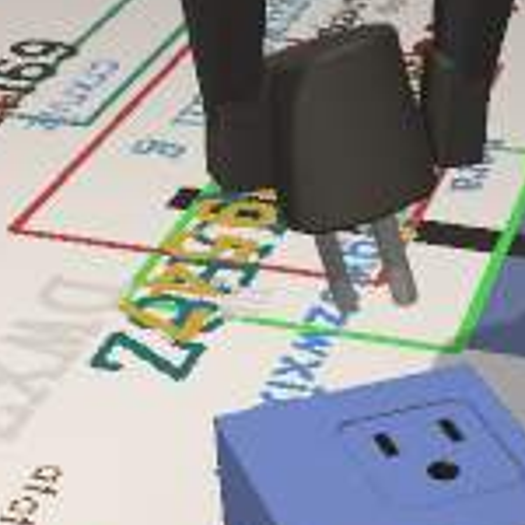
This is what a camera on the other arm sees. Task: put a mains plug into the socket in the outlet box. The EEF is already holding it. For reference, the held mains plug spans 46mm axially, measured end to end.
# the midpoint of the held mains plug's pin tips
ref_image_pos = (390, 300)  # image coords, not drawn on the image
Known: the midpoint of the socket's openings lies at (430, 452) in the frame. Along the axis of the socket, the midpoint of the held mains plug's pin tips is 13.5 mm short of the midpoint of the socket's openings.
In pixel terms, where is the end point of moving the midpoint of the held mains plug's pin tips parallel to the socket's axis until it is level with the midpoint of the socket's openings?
(390, 363)
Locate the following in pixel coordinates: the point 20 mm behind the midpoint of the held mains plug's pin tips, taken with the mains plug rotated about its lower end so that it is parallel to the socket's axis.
(390, 198)
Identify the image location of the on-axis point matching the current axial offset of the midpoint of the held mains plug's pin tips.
(431, 387)
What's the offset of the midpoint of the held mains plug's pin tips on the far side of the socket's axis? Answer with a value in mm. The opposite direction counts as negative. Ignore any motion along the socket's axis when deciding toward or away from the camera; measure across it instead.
29.5
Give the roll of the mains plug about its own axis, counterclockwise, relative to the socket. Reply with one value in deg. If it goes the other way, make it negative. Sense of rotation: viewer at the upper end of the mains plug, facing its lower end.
12.5
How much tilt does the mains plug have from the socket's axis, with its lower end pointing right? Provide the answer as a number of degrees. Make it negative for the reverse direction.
16.9
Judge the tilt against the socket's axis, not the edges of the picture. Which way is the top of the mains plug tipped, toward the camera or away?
away
